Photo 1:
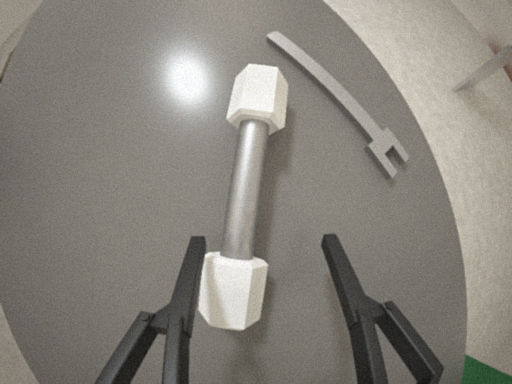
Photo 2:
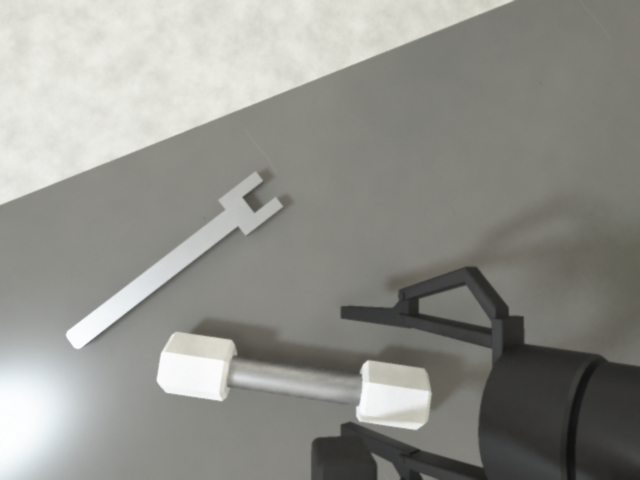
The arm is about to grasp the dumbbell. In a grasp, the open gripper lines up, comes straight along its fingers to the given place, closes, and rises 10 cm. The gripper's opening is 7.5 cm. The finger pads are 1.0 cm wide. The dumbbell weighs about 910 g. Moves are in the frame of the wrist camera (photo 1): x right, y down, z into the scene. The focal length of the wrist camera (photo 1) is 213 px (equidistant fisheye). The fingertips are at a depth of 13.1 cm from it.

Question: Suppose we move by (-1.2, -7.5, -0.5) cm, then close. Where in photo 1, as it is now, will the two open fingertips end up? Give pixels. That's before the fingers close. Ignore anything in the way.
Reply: (186, 123) and (305, 123)

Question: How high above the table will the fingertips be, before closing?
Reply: 5.4 cm

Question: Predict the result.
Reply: The fingers miss it, and close on air.

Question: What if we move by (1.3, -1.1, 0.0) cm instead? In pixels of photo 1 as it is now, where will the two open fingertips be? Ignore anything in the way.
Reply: (226, 226) and (341, 223)

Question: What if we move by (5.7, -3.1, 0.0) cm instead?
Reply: (297, 192) and (393, 192)

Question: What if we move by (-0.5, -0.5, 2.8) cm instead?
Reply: (208, 226) and (305, 225)

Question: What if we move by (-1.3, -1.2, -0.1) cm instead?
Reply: (185, 222) and (303, 222)

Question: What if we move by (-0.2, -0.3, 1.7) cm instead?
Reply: (208, 231) and (312, 230)
